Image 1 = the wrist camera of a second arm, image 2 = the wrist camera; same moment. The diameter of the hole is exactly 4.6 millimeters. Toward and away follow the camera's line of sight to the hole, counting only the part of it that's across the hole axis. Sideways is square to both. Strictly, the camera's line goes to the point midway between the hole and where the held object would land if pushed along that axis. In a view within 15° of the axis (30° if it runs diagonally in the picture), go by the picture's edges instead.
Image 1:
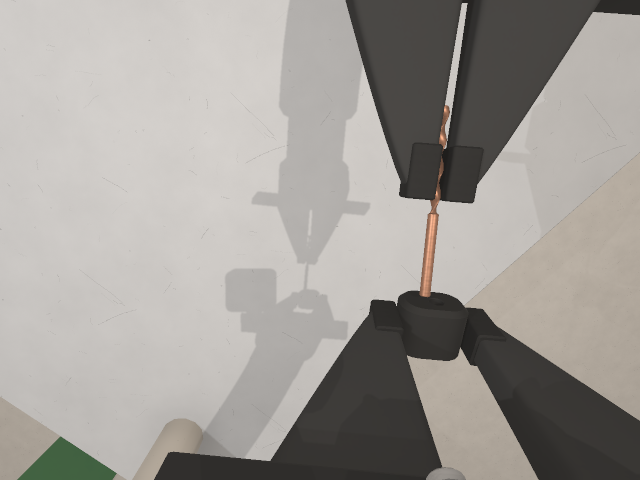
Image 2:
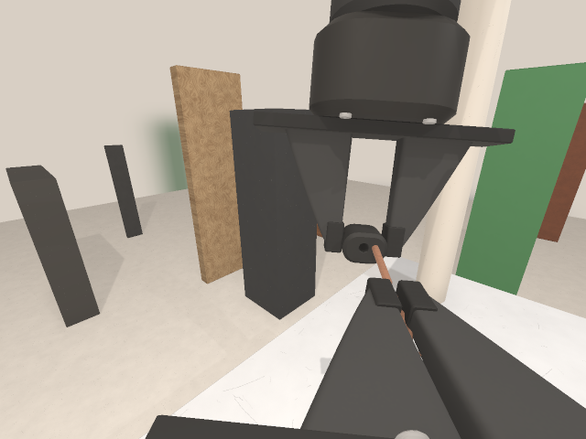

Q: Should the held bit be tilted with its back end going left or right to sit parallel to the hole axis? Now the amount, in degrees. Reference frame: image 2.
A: 6° right
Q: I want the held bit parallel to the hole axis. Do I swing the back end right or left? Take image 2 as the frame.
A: right
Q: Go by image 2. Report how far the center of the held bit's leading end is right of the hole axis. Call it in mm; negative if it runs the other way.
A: 5
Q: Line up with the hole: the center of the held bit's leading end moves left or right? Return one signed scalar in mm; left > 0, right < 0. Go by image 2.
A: 5
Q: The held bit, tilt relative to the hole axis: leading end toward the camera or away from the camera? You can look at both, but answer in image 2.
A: toward
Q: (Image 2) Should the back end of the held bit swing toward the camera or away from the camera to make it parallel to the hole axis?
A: toward
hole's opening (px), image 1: (436, 301)
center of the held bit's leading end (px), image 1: (424, 296)
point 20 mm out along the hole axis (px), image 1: (449, 241)
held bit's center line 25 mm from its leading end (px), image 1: (433, 215)
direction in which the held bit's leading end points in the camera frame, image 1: [-0.07, 0.99, 0.10]
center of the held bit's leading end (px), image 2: (375, 247)
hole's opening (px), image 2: (363, 248)
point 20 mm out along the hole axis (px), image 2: (373, 265)
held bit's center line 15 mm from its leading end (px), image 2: (382, 267)
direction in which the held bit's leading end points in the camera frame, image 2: [0.05, -0.47, 0.88]
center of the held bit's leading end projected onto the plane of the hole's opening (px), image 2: (373, 245)
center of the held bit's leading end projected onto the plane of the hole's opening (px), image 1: (423, 302)
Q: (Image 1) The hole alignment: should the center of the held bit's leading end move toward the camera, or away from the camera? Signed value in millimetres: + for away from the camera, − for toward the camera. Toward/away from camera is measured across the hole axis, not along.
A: 3
